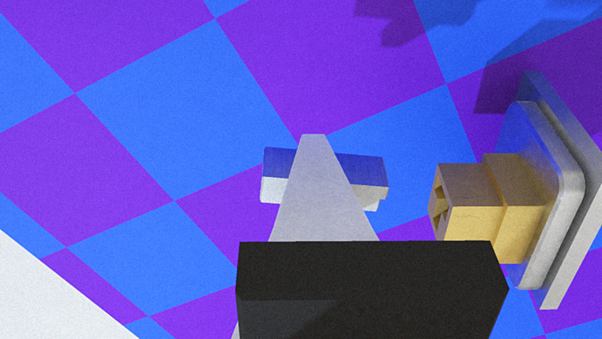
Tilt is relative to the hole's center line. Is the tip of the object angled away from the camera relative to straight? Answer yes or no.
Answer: yes

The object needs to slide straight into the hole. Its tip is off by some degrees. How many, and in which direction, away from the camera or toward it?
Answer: 3.8 degrees, away from the camera.

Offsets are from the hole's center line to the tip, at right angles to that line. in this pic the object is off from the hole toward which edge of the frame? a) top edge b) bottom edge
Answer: a

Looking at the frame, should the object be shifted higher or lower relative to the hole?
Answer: Lower

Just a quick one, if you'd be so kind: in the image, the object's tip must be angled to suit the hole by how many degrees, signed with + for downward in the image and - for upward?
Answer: -4.8°

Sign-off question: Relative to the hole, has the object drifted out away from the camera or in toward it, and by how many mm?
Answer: In toward the camera, 15.8 mm

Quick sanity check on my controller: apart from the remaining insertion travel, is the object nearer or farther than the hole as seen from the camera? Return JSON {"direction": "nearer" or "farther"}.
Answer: {"direction": "nearer"}
